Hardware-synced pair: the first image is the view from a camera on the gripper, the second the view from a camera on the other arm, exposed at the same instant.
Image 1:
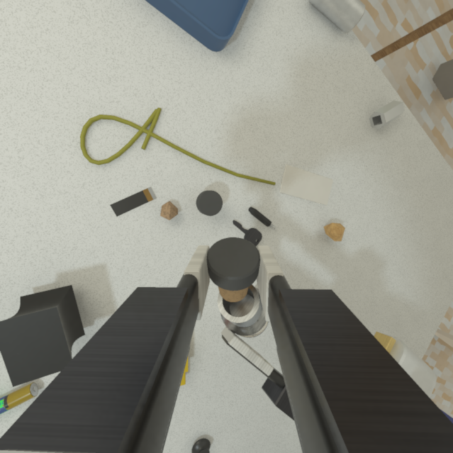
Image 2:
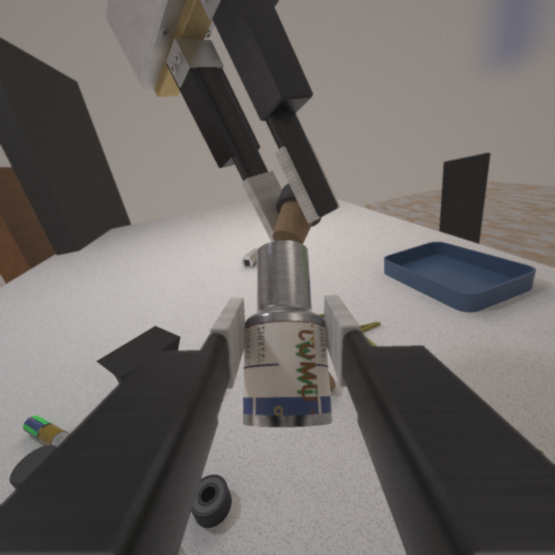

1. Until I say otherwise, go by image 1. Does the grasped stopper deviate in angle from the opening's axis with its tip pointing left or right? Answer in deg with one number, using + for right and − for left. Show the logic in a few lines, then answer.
Tip at [233, 288]
30 mm back along its center line: [233, 258]
If it were straight, that would be at [224, 275]
The difference has a component of 8.0 px right
At about 1.91 px/mm, that's 8.0 / 1.91 = 4.2 mm
Its tail end leans asin(4.2 / 30) = 8° that way, so its tip points left
So: -8

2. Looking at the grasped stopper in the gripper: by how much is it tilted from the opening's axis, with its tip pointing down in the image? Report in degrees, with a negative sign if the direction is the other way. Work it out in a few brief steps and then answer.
Tip at [233, 288]
30 mm back along its center line: [233, 258]
If it were straight, that would be at [224, 275]
The difference has a component of 17.8 px up in the image
At about 1.87 px/mm, that's 17.8 / 1.87 = 9.5 mm
Its tail end leans asin(9.5 / 30) = 18° that way, so its tip points down in the image
So: +18

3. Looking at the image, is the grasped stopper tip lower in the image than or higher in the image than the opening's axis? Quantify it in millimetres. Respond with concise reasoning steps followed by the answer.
Tip at [233, 288], opening at [238, 300]
Gap along the axis ≈ 9.7 mm
Pushed straight in, it lands at [235, 292]
Its miss has a component of 7.9 px up in the image
Scale that way ≈ 1.58 px/mm
Offset = 7.9 / 1.58 = 5.0 mm
So: 5.0 mm higher
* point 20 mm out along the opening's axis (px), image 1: [233, 293]
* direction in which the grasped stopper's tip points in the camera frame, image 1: [0.02, 0.72, 0.70]
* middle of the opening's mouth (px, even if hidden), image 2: [282, 252]
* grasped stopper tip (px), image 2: [287, 240]
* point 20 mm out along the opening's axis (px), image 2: [281, 220]
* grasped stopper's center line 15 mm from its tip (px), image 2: [295, 220]
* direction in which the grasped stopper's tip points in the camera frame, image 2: [-0.32, 0.85, -0.42]
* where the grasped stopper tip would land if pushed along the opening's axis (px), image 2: [287, 256]
